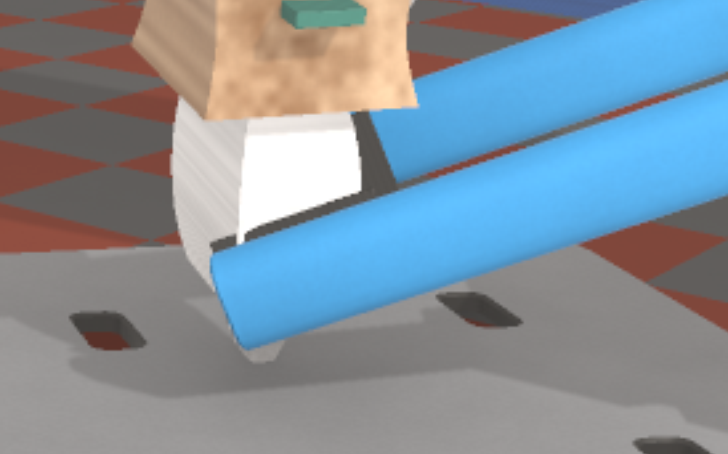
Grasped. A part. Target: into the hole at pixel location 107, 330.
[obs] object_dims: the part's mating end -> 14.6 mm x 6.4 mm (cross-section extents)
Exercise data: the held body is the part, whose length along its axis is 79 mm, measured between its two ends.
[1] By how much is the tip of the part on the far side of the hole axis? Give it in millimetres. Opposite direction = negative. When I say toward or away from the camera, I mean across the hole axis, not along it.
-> -10.4

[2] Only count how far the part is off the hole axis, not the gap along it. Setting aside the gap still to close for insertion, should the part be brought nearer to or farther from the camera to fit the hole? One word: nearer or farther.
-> farther

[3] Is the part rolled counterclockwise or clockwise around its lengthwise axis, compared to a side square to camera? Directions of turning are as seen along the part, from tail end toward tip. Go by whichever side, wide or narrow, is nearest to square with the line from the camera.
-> Counterclockwise

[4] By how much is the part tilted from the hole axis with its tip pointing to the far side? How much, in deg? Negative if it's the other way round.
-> 6

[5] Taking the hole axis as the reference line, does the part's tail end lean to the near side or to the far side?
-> Near side

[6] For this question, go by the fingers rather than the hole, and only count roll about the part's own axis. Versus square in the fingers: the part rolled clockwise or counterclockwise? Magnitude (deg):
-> Counterclockwise, 21 degrees

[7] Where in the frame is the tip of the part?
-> (253, 347)

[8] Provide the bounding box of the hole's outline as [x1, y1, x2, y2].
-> [72, 312, 143, 348]

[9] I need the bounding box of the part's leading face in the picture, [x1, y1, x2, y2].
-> [231, 333, 275, 362]

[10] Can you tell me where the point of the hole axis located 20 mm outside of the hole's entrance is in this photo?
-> (111, 194)

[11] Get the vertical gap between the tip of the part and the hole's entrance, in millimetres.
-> 2.0 mm

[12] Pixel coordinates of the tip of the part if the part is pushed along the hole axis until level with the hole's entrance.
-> (252, 361)

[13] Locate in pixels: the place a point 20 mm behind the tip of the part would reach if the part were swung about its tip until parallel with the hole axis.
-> (260, 206)

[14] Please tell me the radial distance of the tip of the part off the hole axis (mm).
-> 22.9 mm

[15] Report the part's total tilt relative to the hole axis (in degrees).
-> 6 degrees
